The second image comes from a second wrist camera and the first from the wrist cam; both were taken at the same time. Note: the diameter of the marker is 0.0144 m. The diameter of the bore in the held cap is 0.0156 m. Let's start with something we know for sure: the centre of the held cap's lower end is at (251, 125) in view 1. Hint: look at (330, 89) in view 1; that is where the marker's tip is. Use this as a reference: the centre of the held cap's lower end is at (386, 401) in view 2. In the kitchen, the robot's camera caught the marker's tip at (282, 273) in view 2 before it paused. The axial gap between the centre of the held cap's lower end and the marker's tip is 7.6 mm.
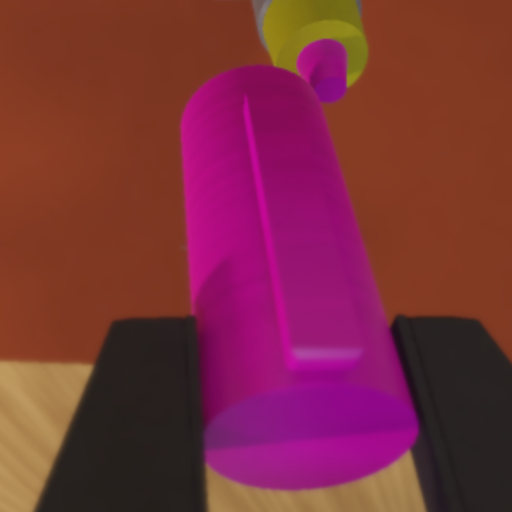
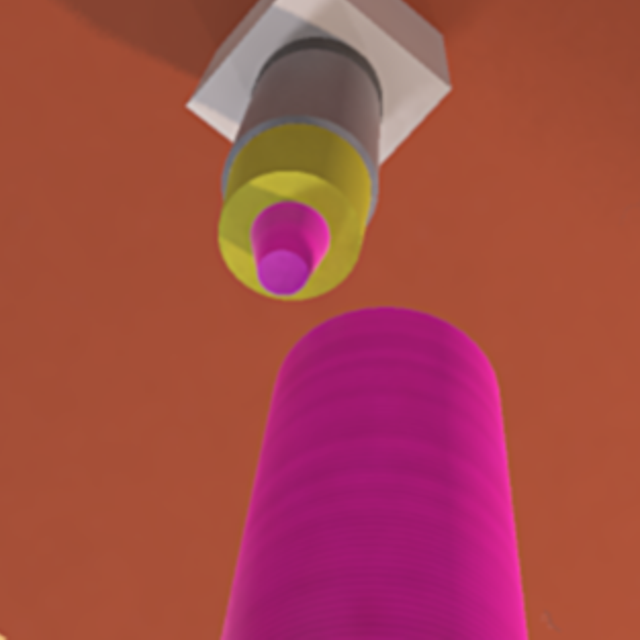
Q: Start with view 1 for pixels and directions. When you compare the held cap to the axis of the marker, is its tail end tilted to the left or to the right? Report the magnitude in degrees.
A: Right, 1°
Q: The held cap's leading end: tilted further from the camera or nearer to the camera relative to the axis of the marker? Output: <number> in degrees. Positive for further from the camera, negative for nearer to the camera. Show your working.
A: If it were straight, the held cap would be seen about 39° from end-on
It's seen about 37° from end-on
Its tail end leans 39 - 37 = 2° nearer to the camera, so its leading end points further from the camera
Answer: 2
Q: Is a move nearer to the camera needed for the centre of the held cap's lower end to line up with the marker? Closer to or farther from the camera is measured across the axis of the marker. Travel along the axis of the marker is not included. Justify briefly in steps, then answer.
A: View 1: leading end at (251, 125), marker at (330, 89)
View 2: leading end at (386, 401), marker at (282, 273)
Let g be the gap along the axis, d the offset away from view 1's camera, and s the offset to the right in view 1
s ≈ -11.0 mm
In view 1 it looks 1.0 mm out along the axis: 0.61 g + 0.79 d + 0.07 s = 1.0
In view 2 it looks 8.5 mm out along the axis: 0.48 g - 0.87 d - 0.15 s = 8.5
Solving: g = 7.6 mm, d = -3.7 mm
Answer: No
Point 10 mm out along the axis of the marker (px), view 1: (344, 136)
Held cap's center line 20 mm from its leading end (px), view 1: (270, 234)
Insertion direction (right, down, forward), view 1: [-0.01, -0.75, 0.67]
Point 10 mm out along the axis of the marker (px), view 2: (269, 336)
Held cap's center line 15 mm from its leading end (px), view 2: (380, 537)
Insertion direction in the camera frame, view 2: [-0.03, -0.36, 0.93]
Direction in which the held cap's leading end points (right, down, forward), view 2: [0.00, -0.39, 0.92]
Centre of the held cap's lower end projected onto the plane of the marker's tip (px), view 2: (387, 350)
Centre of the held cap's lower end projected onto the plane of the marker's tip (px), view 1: (245, 90)
